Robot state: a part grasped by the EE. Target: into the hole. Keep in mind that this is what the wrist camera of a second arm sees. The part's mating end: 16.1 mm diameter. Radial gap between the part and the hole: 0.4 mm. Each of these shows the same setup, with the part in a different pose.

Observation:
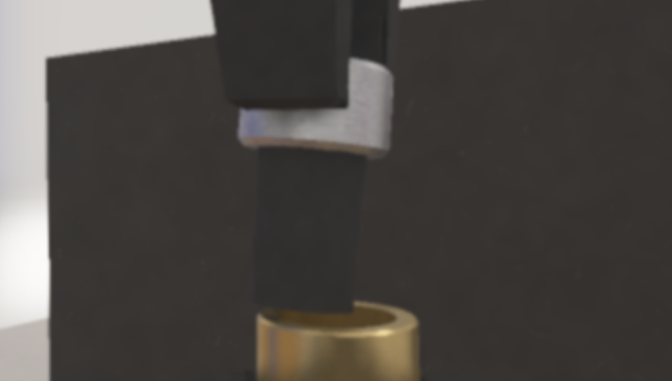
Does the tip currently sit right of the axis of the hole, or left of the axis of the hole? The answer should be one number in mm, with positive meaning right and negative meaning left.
-5.0
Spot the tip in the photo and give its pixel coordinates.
[301, 305]
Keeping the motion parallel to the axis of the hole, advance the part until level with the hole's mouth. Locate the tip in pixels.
[301, 312]
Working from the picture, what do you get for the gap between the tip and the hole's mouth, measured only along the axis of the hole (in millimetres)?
1.0

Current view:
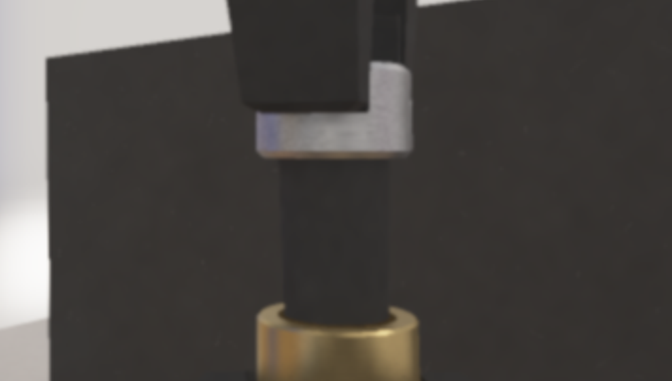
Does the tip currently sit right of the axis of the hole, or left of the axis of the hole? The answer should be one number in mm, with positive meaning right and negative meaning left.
0.0
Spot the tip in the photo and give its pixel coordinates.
[336, 314]
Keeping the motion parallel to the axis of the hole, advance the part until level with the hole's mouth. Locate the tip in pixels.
[336, 315]
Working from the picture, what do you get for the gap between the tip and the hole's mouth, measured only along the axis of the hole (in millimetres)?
0.1

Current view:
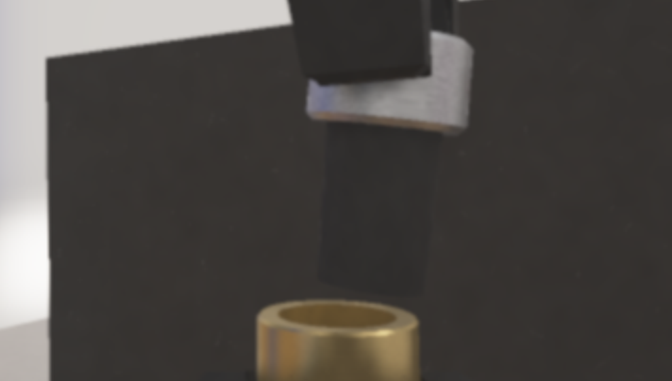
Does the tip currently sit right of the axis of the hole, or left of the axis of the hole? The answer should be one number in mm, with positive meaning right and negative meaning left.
4.8
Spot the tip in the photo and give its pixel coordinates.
[370, 284]
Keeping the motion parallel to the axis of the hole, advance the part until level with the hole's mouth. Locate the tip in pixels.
[370, 318]
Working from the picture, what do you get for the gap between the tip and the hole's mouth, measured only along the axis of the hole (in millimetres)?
4.6

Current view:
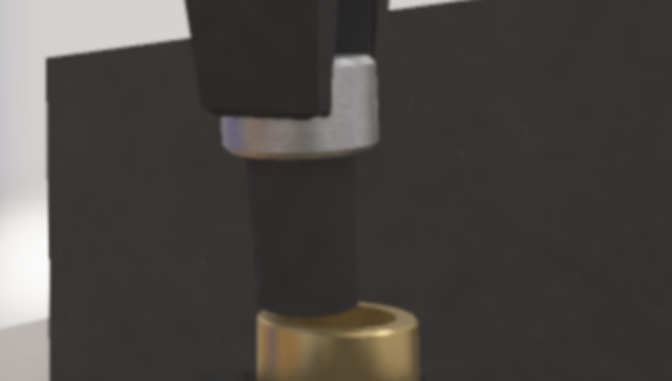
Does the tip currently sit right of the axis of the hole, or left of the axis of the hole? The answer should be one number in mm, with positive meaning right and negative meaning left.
-4.2
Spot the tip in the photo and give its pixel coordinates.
[307, 300]
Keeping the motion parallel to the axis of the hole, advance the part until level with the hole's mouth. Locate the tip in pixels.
[307, 312]
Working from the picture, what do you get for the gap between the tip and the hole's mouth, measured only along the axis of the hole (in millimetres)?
1.7

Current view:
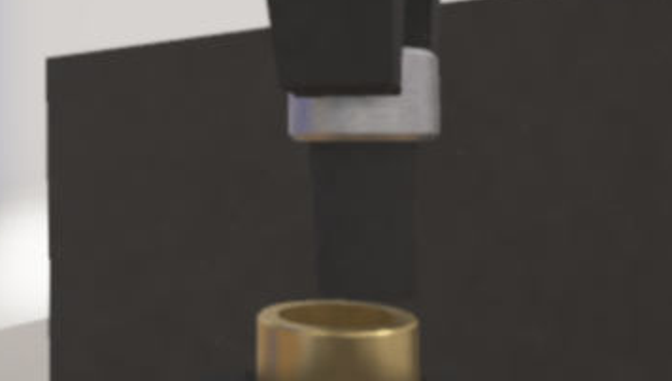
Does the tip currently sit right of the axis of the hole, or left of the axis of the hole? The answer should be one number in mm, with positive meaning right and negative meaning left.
4.4
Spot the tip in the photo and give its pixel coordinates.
[366, 291]
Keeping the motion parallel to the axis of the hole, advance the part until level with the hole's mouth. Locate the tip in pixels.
[367, 309]
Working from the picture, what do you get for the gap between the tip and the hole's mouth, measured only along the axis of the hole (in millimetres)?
2.6

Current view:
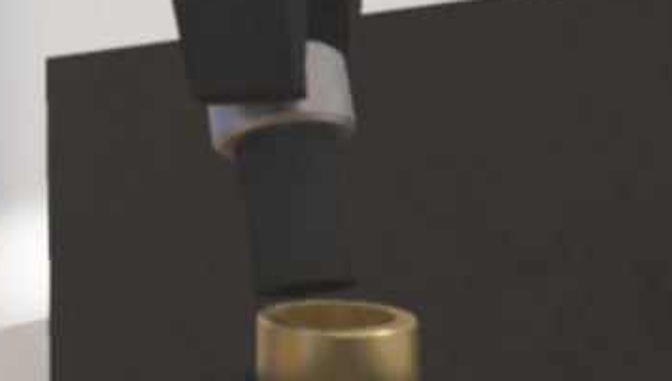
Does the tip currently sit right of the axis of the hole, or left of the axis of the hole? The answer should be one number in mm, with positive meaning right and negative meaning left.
-4.2
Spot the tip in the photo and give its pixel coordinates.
[306, 289]
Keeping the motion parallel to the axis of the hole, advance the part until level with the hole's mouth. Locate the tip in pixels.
[306, 313]
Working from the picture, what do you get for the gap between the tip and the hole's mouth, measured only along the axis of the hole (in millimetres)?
3.4

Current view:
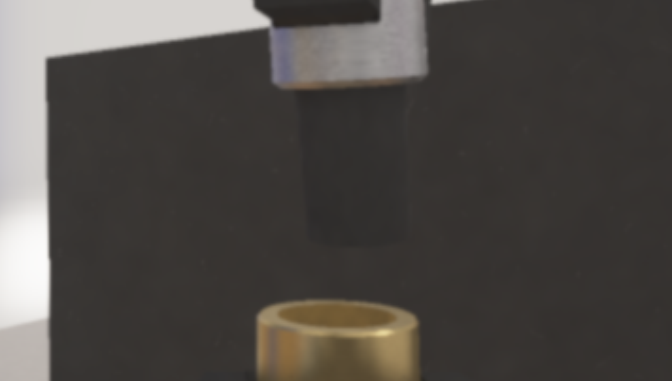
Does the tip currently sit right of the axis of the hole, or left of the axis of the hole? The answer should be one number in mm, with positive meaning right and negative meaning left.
3.4
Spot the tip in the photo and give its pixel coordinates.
[358, 235]
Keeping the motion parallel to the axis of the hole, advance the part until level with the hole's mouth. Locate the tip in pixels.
[360, 311]
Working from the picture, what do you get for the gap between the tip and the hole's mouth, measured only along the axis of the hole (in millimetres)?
11.0

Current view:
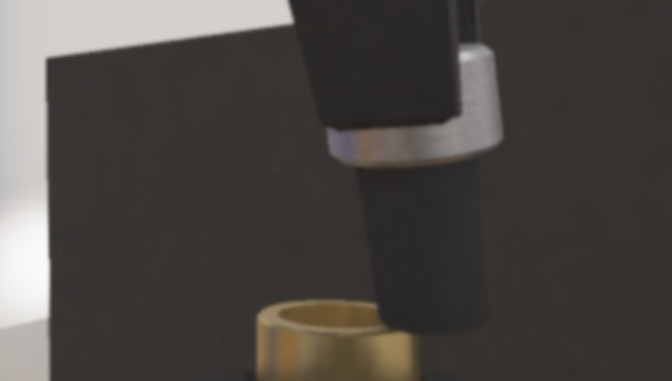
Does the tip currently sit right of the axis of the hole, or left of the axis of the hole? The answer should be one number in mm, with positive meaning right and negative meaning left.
13.4
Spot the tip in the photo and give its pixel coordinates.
[434, 313]
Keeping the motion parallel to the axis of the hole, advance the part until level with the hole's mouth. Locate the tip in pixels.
[435, 325]
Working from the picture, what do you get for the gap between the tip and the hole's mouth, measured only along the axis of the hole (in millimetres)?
1.6
